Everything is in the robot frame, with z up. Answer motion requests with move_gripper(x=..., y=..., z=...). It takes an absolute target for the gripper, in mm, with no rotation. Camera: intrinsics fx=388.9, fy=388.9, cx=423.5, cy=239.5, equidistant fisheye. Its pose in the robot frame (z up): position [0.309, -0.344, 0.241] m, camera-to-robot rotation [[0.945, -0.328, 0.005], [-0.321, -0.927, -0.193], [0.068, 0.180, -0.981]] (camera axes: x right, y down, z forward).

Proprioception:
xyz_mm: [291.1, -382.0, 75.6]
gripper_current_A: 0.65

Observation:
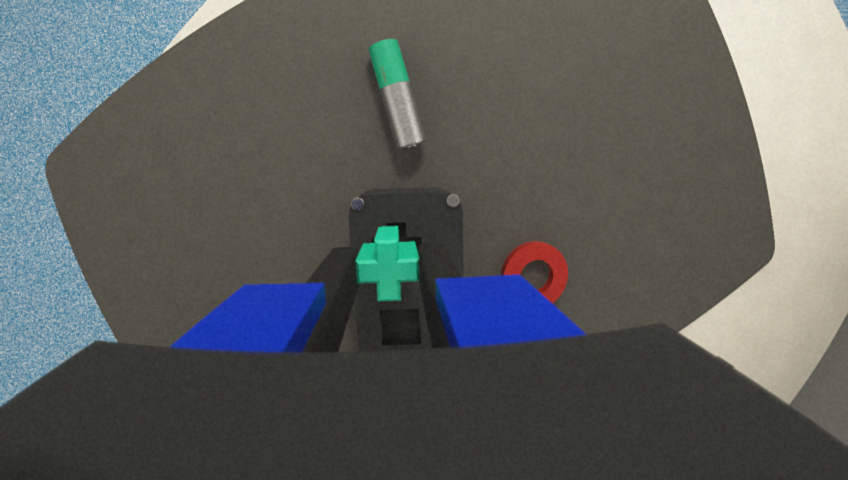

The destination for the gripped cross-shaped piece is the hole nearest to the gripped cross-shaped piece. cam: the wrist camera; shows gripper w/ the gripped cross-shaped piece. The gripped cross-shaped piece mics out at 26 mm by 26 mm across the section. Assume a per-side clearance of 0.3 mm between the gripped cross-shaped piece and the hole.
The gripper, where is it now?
[291.1, -382.0, 75.6]
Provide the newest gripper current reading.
0.65 A
